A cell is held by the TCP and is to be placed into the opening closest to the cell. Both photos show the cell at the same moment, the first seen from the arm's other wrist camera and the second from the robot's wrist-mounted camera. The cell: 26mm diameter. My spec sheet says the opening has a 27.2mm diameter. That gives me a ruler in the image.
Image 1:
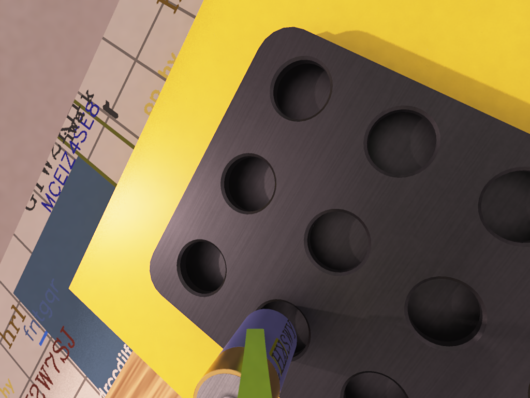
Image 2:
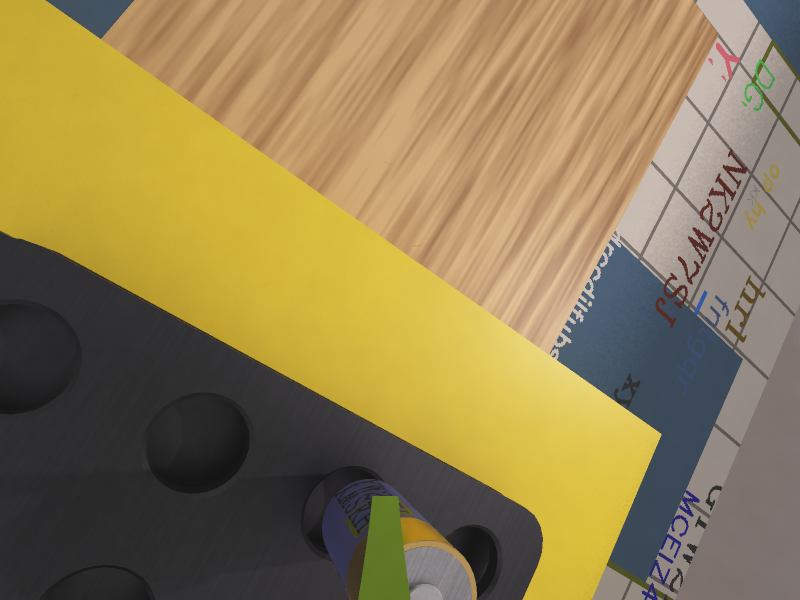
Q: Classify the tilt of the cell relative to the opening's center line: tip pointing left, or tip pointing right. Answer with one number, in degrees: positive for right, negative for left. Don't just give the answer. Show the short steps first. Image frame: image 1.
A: Tip at (268, 336)
30 mm back along its center line: (248, 373)
If it were straight, that would be at (239, 366)
The difference has a component of 8.8 px right
At about 2.49 px/mm, that's 8.8 / 2.49 = 3.5 mm
Its back end leans asin(3.5 / 30) = 7° that way, so its tip points left
Final answer: -7
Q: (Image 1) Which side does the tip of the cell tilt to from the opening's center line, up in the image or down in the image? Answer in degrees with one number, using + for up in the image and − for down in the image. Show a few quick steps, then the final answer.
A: Tip at (268, 336)
30 mm back along its center line: (248, 373)
If it were straight, that would be at (239, 366)
The difference has a component of 6.0 px down in the image
At about 2.67 px/mm, that's 6.0 / 2.67 = 2.2 mm
Its back end leans asin(2.2 / 30) = 4° that way, so its tip points up in the image
Final answer: 4
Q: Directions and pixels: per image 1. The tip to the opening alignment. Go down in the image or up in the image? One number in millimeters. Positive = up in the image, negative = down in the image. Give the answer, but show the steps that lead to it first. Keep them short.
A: Tip at (268, 336), opening at (279, 330)
Gap along the axis ≈ 8.5 mm
Pushed straight in, it lands at (274, 329)
Its miss has a component of 0.1 px up in the image
Scale that way ≈ 2.11 px/mm
Offset = 0.1 / 2.11 = 0.0 mm
Final answer: 0.0
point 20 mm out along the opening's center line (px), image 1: (264, 347)
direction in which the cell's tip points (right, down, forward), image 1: [0.25, -0.09, 0.96]
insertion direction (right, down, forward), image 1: [0.37, -0.01, 0.93]
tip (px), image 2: (365, 523)
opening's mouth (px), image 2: (347, 513)
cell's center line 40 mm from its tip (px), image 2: (406, 582)
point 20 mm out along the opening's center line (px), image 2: (371, 541)
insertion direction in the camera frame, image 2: [-0.41, -0.02, 0.91]
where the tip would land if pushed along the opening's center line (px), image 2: (355, 512)
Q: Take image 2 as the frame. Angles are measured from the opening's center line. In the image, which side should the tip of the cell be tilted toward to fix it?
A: Left
